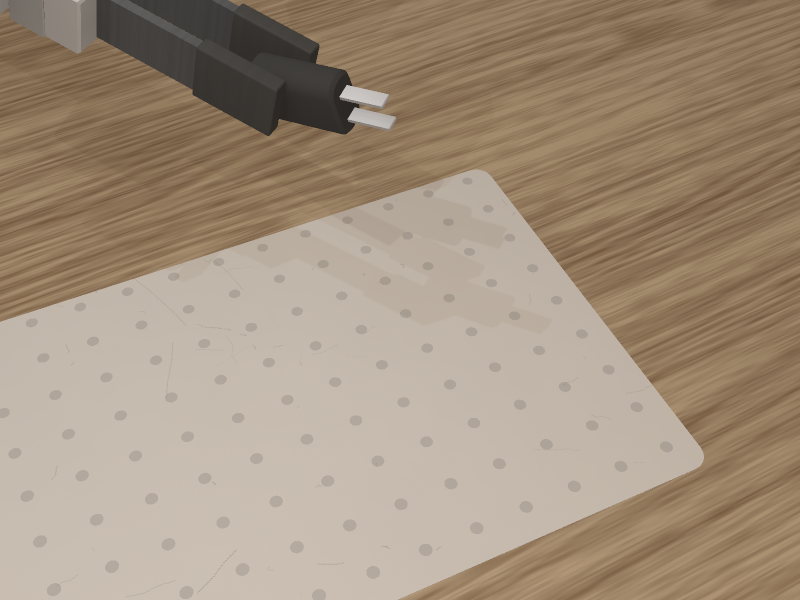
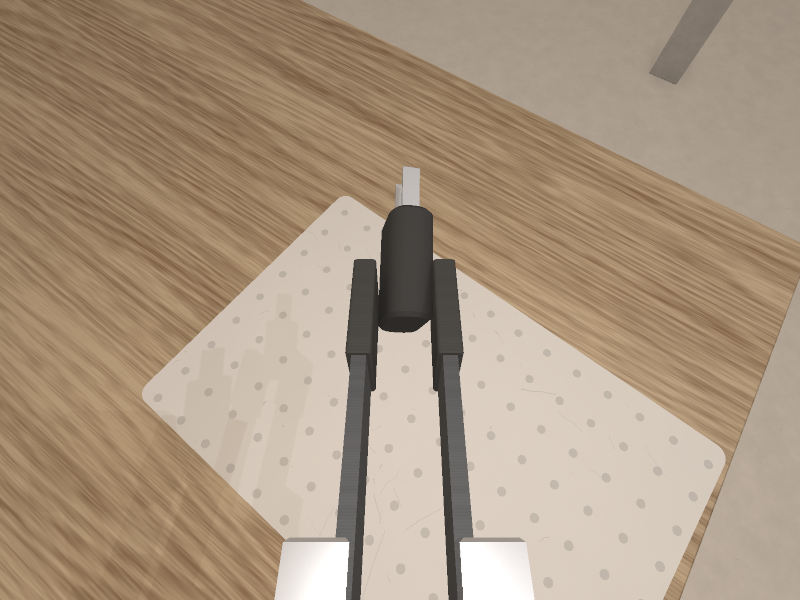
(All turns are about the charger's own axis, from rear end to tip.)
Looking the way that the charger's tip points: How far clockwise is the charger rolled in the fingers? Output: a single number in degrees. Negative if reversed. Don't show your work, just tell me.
+12.9

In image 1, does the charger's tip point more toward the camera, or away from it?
toward

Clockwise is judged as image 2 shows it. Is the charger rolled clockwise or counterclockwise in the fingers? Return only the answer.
clockwise
